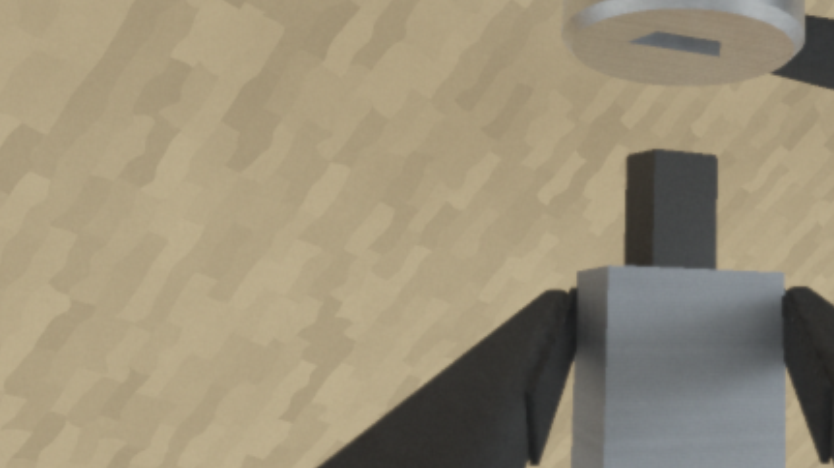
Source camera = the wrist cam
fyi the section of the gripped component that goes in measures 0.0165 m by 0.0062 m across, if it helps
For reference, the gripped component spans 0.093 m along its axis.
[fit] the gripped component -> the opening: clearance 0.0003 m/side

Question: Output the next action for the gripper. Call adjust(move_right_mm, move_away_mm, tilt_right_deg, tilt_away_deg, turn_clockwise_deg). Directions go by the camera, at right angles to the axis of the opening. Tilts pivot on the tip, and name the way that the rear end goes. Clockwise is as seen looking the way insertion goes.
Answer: adjust(0.1, 0.0, 0, 0, 0)
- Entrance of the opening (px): (681, 43)
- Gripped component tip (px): (679, 155)
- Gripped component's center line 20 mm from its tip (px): (677, 275)
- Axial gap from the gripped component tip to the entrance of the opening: 19 mm
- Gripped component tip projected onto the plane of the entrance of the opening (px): (681, 43)
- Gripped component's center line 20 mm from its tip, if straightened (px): (677, 275)
